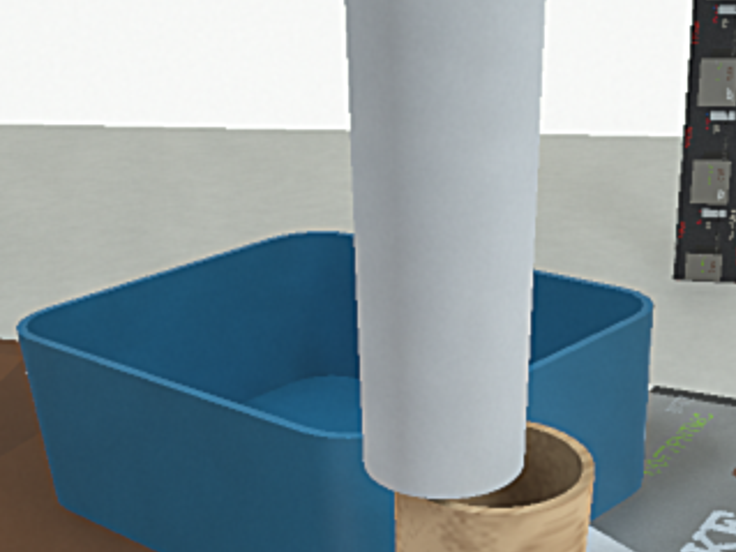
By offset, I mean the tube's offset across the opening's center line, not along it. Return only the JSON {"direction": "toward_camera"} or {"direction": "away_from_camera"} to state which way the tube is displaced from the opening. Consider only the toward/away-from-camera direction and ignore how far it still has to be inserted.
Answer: {"direction": "toward_camera"}

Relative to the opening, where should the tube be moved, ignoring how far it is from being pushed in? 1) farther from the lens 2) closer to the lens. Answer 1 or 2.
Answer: 1

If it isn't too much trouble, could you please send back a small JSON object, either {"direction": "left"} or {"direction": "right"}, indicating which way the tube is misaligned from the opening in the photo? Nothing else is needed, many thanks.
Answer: {"direction": "left"}

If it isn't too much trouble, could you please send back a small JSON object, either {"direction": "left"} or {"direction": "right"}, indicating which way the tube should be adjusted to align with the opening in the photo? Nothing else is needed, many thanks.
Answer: {"direction": "right"}

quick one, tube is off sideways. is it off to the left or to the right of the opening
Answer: to the left
